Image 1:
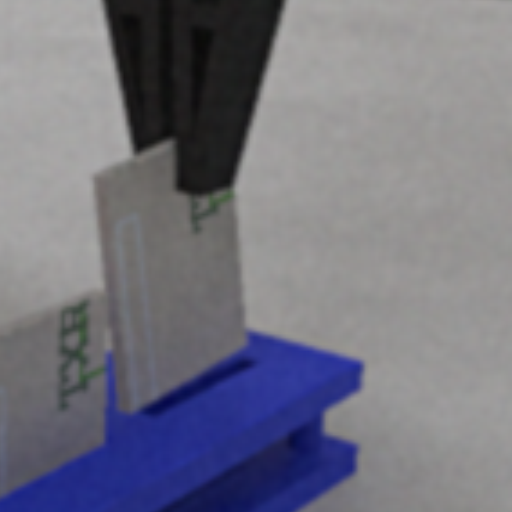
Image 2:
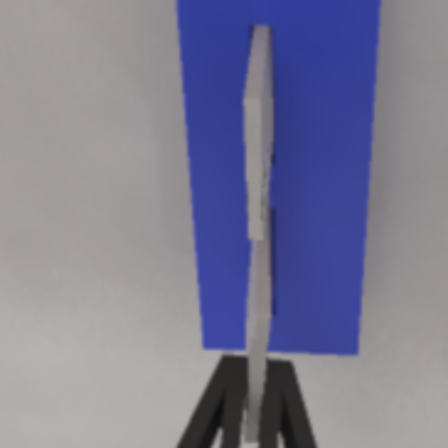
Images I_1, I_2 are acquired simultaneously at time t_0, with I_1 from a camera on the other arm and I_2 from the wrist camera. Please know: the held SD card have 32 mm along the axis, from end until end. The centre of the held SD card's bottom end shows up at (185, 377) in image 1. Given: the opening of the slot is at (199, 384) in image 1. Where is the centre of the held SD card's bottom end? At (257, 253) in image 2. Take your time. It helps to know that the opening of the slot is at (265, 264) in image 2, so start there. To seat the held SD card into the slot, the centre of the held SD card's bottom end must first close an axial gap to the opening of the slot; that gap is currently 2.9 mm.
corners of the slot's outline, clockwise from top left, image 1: (135, 409), (241, 356), (258, 361), (153, 415)
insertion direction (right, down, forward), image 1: [-0.01, 0.97, 0.26]
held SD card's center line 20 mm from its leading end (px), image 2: (257, 328)
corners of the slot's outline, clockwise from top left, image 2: (256, 209), (273, 209), (274, 315), (258, 315)
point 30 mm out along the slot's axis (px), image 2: (253, 398)
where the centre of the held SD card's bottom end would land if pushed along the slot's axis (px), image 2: (258, 242)
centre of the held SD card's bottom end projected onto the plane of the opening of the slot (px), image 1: (184, 397)
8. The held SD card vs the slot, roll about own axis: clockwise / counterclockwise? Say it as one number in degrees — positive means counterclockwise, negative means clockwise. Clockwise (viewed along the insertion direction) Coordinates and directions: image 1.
-5
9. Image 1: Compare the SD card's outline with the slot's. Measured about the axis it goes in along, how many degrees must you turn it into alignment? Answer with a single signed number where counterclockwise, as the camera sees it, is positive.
+5 degrees
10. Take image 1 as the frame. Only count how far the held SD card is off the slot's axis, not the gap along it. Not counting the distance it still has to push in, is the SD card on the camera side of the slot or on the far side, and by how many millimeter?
On the camera side, 5 mm.
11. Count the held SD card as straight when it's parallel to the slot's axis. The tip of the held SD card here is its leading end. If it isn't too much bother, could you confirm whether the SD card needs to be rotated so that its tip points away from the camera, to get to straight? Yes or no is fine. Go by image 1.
No
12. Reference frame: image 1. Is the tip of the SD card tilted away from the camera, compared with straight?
Yes
